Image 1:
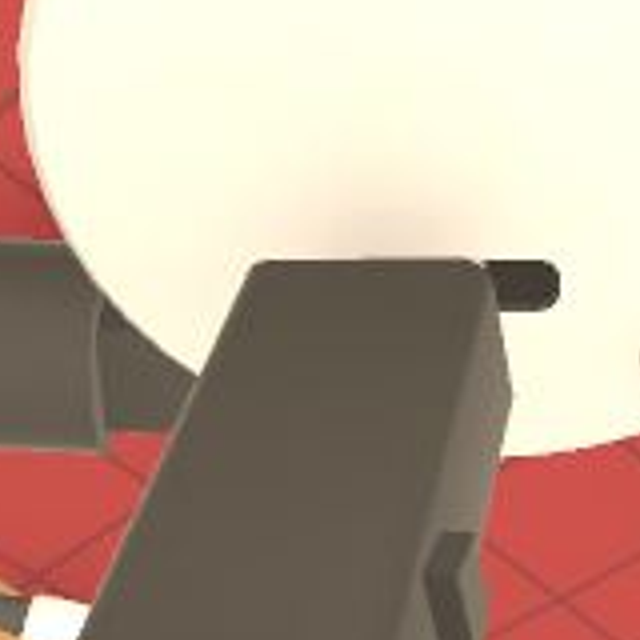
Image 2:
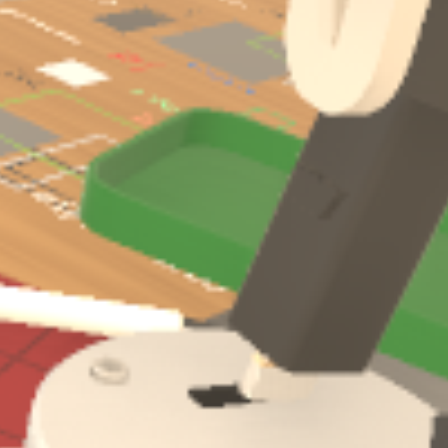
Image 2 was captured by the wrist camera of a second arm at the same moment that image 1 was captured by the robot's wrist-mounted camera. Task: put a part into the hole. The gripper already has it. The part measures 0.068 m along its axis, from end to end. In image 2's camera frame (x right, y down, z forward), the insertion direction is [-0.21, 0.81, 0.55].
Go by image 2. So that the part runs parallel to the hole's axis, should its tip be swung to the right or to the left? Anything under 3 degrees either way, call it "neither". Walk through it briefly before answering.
Tip at (273, 395)
50 mm back along its center line: (423, 75)
If it were straight, that would be at (368, 66)
The difference has a component of 56.8 px to the right
At about 7.69 px/mm, that's 56.8 / 7.69 = 7.4 mm
Its rear end leans asin(7.4 / 50) = 9° that way, so its tip points to the left
Answer: Right
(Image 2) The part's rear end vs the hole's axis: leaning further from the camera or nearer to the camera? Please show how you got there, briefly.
If it were straight, the part would be seen about 61° from end-on
It's seen about 68° from end-on
Its rear end leans 68 - 61 = 7° further from the camera, so its tip points nearer to the camera
Answer: Further
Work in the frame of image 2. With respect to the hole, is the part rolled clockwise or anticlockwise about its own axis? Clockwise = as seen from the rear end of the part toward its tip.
Anticlockwise
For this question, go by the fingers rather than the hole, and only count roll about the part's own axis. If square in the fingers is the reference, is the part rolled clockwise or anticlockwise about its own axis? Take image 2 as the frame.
Anticlockwise
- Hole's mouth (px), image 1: (460, 287)
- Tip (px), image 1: (405, 269)
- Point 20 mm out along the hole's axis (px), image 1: (461, 471)
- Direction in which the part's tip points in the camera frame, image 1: [0.17, -0.62, 0.77]
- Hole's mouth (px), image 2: (236, 394)
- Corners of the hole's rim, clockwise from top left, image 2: (186, 390), (270, 381), (286, 397), (201, 407)
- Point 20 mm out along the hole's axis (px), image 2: (269, 273)
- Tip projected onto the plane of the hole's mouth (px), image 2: (271, 402)
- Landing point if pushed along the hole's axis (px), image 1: (405, 259)
